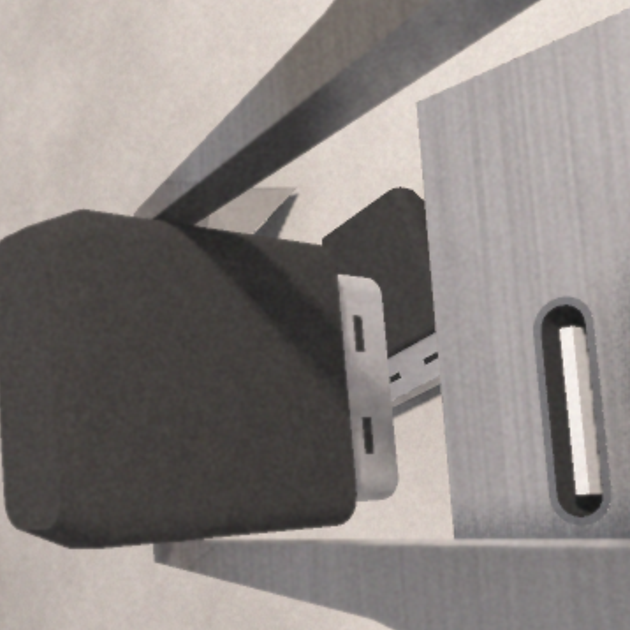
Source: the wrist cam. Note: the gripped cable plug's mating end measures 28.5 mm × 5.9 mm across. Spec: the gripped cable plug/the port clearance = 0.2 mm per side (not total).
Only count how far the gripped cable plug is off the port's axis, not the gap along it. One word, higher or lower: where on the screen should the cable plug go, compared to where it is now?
lower

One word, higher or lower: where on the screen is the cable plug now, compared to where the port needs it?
higher

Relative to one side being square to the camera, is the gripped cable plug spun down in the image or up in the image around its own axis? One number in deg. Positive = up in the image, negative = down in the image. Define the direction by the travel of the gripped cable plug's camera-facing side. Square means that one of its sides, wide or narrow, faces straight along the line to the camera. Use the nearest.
9

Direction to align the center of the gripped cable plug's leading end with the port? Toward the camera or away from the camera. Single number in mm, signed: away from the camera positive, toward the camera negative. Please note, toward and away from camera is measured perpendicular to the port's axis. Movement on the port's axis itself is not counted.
-11.0
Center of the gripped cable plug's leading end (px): (372, 388)
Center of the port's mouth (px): (571, 409)
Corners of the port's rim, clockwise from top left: (538, 311), (583, 302), (605, 514), (559, 516)
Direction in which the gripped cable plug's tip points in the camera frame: [0.81, 0.00, 0.59]
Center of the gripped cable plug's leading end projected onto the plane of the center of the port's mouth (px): (497, 398)
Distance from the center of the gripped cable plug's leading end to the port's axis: 11.0 mm
